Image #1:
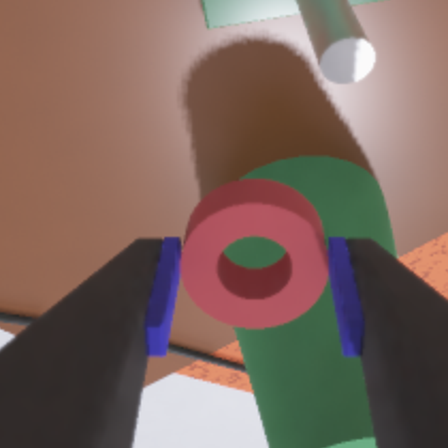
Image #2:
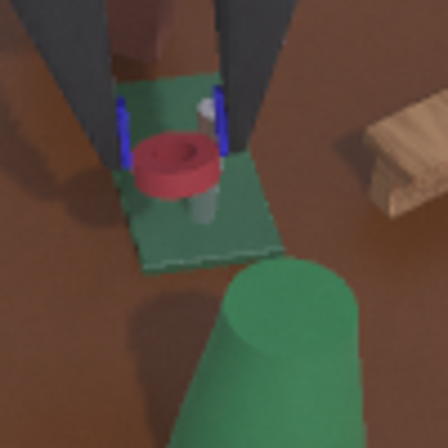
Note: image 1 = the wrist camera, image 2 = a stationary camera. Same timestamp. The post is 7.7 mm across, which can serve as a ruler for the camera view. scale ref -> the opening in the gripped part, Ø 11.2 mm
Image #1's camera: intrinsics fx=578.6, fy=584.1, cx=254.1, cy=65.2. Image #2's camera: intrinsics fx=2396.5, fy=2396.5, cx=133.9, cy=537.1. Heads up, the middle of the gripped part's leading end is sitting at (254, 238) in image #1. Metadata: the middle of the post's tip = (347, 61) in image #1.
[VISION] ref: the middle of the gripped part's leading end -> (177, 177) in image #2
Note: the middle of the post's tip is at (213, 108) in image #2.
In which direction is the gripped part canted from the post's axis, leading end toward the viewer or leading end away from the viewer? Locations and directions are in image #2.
Toward

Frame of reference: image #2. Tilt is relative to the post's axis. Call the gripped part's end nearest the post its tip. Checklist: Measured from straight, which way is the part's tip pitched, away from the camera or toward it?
The tip is pitched 15° toward the camera.

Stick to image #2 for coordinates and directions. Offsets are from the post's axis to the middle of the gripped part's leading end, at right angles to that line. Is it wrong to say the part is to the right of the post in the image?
Yes

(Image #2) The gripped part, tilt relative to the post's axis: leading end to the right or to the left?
Right

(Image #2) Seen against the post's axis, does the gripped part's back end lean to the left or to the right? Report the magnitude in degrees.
10° left

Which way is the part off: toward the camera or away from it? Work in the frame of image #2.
Toward the camera, 31.6 mm.

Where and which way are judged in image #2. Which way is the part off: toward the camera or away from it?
Toward the camera, 31.6 mm.
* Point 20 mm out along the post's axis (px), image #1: (393, 168)
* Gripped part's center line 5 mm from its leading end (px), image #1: (254, 259)
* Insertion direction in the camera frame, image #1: [-0.12, -0.58, 0.80]
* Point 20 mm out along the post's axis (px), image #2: (219, 49)
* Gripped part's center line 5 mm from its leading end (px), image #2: (175, 160)
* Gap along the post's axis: 4.9 mm
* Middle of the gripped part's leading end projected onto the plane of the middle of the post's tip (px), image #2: (176, 191)
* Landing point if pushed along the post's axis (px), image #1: (250, 214)
